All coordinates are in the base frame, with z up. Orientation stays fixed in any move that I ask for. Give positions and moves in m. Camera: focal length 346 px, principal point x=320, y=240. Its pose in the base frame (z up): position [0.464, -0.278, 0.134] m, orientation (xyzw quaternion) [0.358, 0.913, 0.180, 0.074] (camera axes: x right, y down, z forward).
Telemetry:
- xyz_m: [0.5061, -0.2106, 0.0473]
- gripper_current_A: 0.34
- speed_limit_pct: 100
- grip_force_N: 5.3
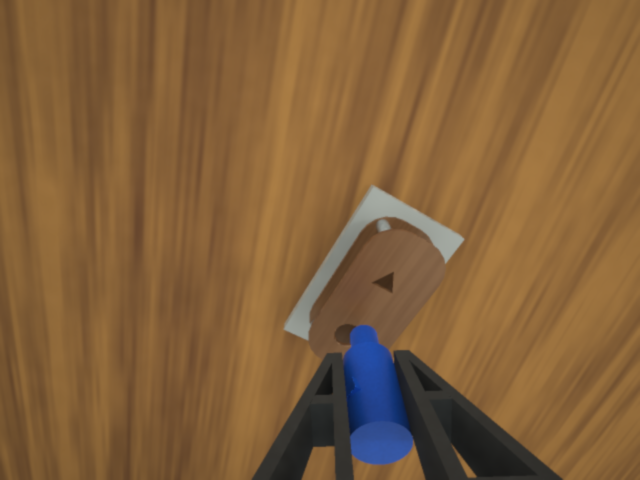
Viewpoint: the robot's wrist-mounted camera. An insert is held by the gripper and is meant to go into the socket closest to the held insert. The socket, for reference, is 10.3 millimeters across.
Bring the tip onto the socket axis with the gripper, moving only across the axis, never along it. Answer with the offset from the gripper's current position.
[0.0083, 0.0017, 0.0000]
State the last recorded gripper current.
0.34 A
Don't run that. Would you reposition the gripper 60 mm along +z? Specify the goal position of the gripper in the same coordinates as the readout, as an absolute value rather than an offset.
[0.5061, -0.2106, 0.1073]
